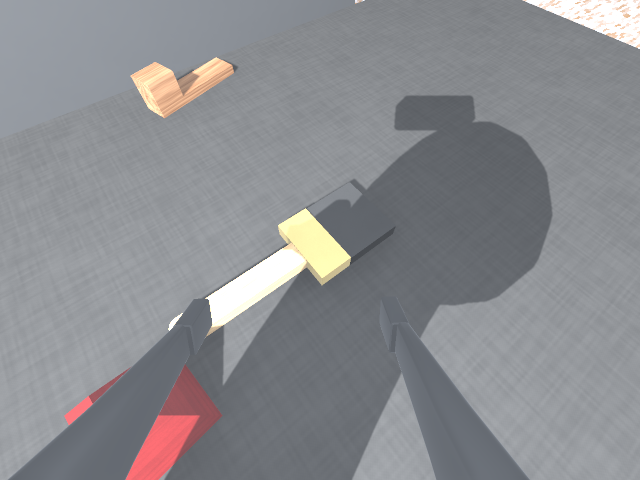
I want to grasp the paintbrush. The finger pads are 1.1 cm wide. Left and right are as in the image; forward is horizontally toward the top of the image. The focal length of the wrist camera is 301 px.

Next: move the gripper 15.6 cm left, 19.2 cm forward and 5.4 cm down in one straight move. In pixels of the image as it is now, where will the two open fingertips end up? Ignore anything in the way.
(96, 122) and (177, 121)

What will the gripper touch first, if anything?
Nothing

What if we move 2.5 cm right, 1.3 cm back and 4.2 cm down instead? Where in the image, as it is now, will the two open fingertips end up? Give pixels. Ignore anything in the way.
(279, 359) and (416, 358)

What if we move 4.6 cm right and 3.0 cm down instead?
(318, 329) and (458, 327)

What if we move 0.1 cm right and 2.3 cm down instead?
(227, 325) and (373, 324)

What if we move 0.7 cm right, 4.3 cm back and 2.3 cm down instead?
(226, 427) and (397, 425)

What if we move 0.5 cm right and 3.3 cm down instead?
(240, 330) and (378, 328)
